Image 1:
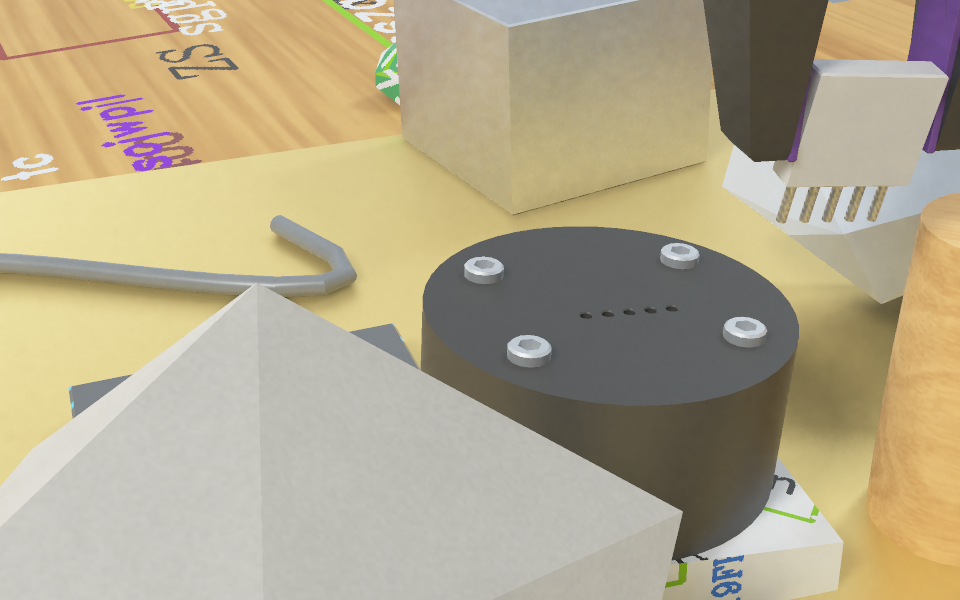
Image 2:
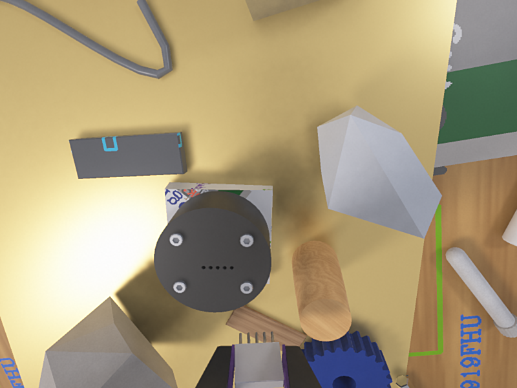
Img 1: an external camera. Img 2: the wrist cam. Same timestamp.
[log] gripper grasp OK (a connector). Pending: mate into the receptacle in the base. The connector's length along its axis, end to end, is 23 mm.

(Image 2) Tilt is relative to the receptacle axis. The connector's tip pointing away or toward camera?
toward

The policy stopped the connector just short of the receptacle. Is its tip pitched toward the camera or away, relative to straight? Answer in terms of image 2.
Its tip is pitched toward the camera.

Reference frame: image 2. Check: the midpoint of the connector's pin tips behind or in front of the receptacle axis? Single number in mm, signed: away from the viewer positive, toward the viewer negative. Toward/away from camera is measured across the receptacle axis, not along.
+16.7

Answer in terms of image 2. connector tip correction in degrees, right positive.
4

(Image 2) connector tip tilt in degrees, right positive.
-4

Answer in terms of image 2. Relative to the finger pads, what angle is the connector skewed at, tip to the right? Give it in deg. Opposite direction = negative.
-3

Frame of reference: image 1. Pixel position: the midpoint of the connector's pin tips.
(826, 219)

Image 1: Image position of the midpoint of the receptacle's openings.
(629, 311)

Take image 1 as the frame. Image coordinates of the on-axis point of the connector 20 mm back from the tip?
(870, 89)

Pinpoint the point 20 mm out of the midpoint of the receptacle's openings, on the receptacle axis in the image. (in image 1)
(642, 192)

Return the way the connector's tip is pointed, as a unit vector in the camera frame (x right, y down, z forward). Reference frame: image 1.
[-0.14, 0.81, 0.57]

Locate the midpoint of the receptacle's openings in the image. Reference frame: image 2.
(217, 267)

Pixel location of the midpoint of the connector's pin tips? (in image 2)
(256, 333)

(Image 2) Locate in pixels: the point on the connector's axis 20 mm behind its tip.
(259, 377)

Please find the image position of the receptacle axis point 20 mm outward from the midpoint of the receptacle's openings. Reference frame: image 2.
(211, 292)

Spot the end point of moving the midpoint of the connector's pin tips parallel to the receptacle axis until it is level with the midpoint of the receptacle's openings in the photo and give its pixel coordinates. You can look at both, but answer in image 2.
(256, 300)

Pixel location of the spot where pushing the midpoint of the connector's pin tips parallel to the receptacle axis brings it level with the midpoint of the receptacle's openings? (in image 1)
(800, 362)

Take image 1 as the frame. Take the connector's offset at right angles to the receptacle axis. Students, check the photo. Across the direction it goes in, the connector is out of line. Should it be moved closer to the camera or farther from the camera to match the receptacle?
Farther

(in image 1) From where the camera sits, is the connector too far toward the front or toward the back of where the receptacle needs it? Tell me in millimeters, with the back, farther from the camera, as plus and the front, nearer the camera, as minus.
-7.9 mm

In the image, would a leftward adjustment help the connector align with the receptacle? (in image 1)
Yes

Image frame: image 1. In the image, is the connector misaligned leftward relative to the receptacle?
No
